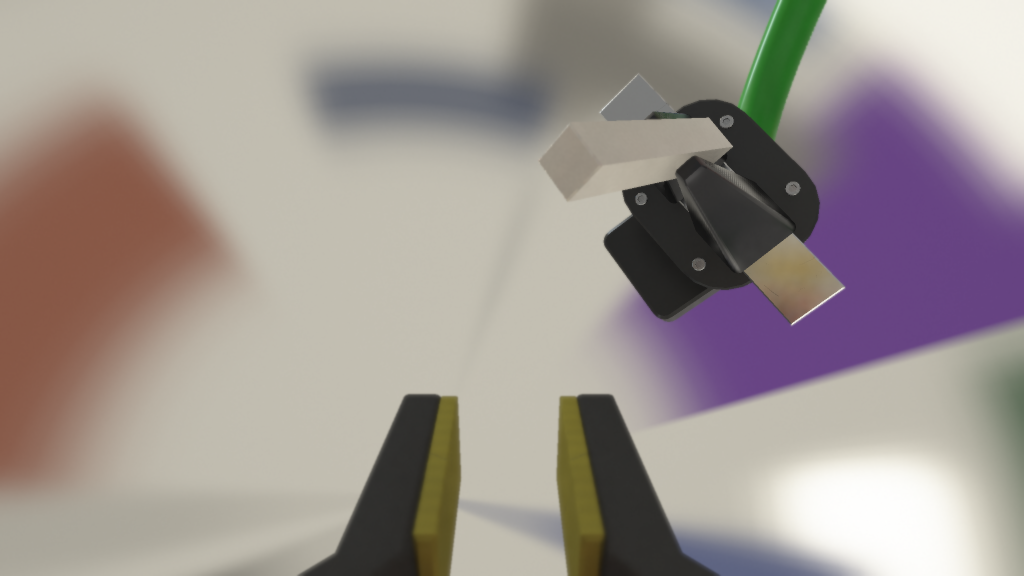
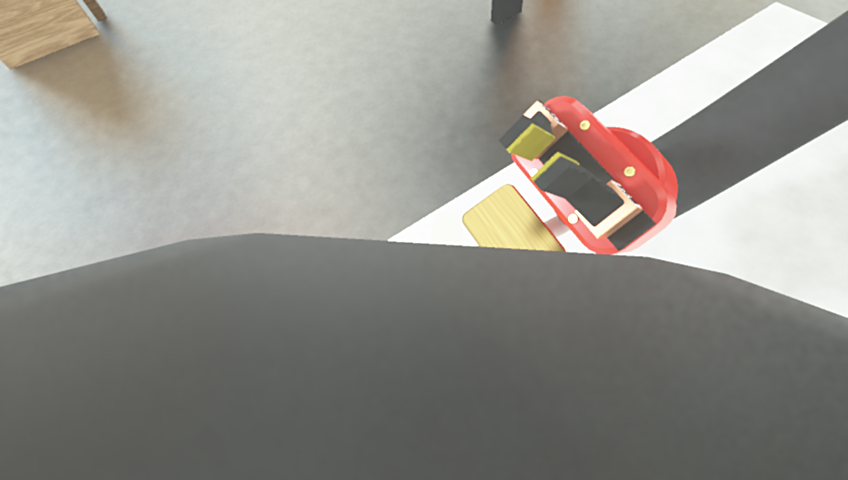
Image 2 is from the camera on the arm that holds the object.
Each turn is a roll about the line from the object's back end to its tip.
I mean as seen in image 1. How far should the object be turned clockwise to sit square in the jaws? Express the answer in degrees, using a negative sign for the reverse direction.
-4
